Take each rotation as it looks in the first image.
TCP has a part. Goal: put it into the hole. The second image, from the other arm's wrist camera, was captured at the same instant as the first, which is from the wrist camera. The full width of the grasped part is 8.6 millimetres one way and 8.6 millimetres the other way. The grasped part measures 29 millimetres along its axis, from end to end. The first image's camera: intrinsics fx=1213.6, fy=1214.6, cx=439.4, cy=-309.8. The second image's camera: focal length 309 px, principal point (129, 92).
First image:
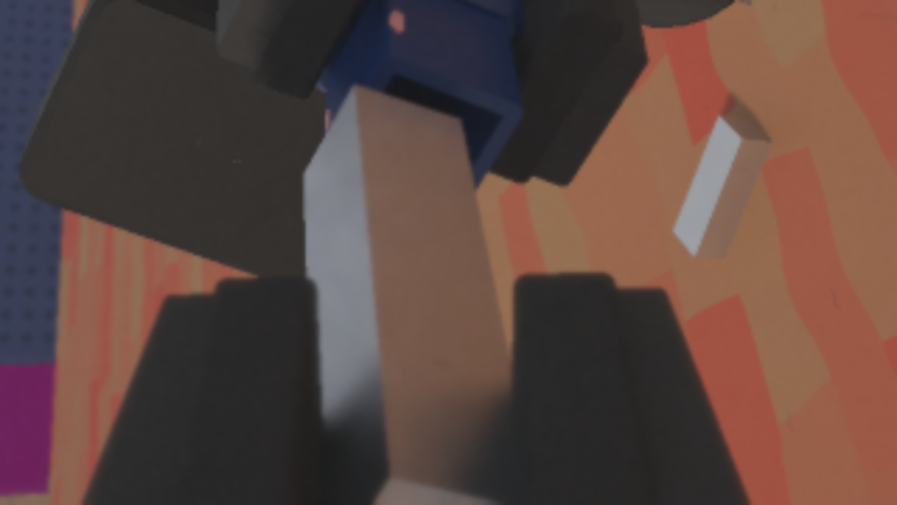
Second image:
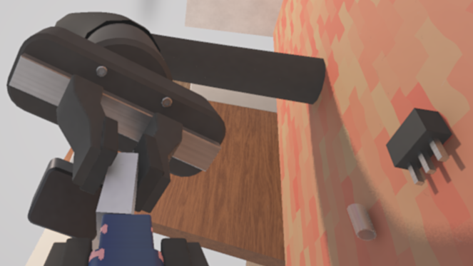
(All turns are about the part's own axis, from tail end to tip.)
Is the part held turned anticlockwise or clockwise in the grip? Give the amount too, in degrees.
clockwise, 27°
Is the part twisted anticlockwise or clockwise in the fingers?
clockwise
